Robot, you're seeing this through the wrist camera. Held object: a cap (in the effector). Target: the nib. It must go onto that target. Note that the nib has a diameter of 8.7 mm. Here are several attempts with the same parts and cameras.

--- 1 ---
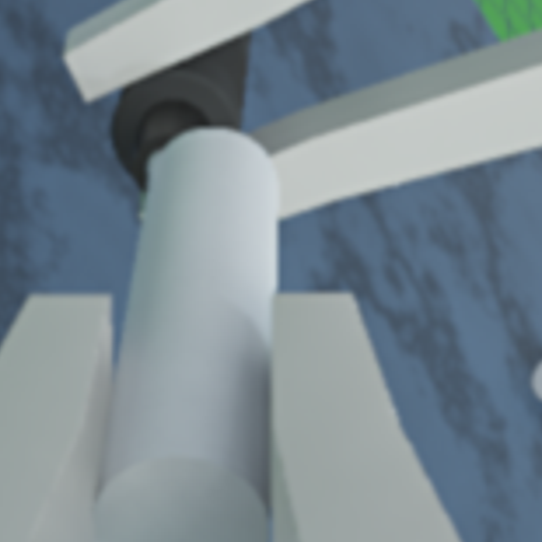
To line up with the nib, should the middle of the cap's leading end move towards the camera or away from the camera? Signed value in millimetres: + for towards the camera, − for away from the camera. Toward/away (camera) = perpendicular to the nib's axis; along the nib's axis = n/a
-7.6
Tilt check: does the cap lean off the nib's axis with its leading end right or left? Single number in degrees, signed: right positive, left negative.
-1
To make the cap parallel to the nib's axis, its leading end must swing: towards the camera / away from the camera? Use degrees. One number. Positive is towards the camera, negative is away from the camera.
-6

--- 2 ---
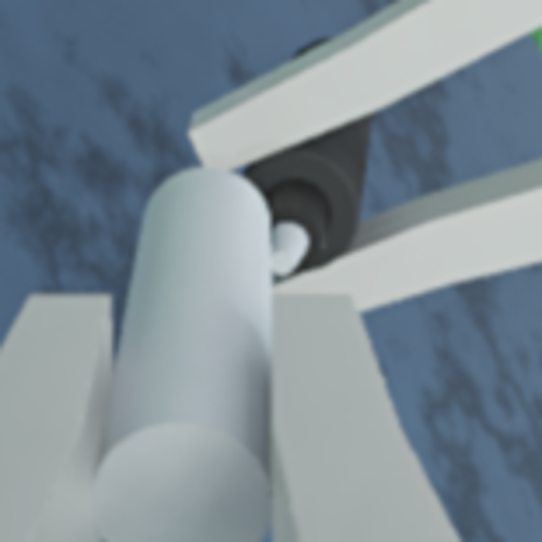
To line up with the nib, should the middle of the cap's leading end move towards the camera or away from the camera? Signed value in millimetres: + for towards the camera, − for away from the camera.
-6.5
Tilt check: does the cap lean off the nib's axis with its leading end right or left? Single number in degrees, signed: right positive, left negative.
-6
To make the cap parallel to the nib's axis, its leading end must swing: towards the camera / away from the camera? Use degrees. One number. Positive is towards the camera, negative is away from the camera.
-3

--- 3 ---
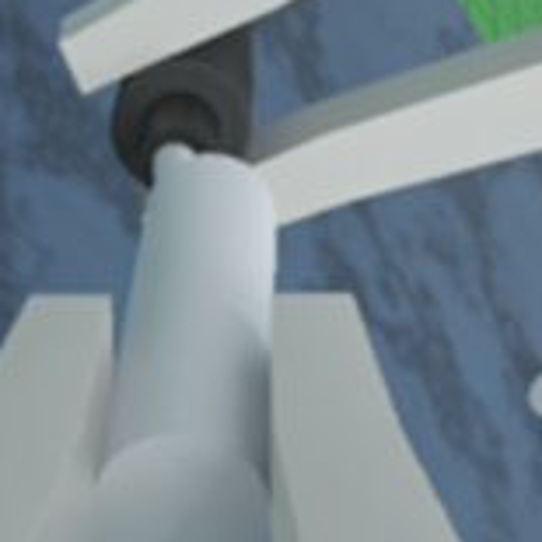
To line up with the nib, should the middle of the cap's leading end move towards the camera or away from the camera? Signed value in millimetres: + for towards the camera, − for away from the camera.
1.5
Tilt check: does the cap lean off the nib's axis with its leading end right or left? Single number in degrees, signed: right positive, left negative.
0
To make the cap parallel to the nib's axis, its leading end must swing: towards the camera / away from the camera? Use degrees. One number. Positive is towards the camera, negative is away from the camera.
-2

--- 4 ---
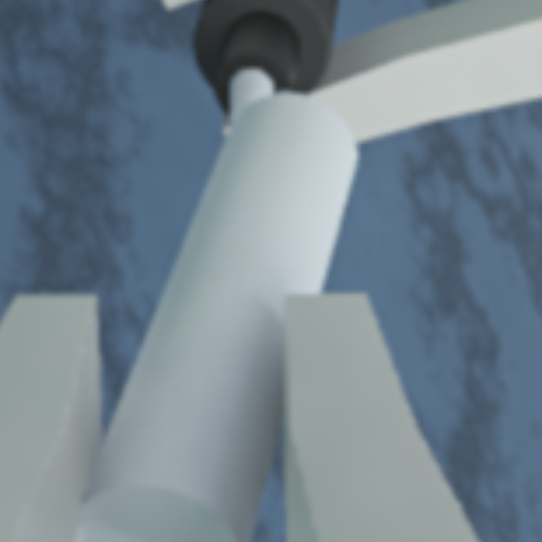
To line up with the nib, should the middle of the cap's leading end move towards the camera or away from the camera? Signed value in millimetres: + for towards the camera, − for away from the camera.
-1.6
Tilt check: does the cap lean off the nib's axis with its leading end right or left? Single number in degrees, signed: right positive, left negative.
4
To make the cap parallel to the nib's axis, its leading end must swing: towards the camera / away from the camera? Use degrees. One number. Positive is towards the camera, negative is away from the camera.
-9

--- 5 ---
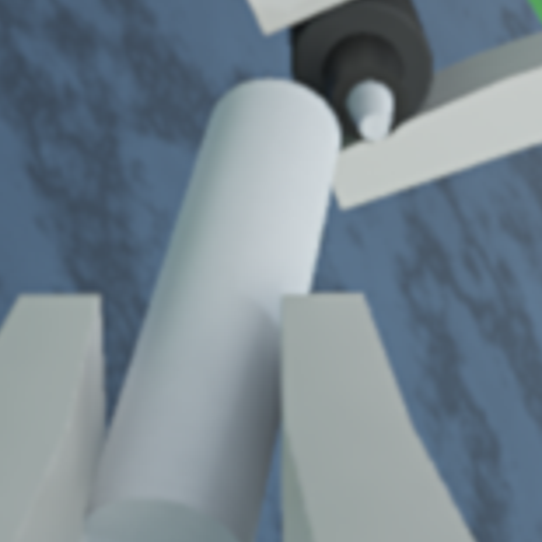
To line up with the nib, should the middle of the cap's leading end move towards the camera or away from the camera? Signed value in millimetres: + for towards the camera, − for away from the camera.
-1.2
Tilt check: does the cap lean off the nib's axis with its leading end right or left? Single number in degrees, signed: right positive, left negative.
10
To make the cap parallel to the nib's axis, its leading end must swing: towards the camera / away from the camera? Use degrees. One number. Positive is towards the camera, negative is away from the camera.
-15

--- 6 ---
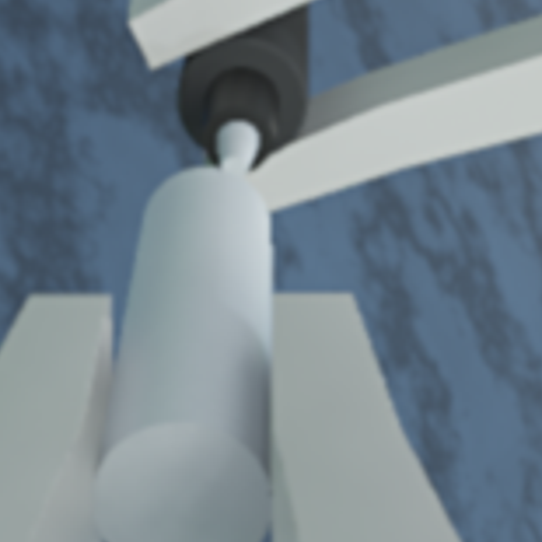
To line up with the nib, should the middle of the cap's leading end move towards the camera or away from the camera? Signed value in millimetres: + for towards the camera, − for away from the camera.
0.7
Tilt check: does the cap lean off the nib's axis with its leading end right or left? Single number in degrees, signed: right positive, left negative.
-1
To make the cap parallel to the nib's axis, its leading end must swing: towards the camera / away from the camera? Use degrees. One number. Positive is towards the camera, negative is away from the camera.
4
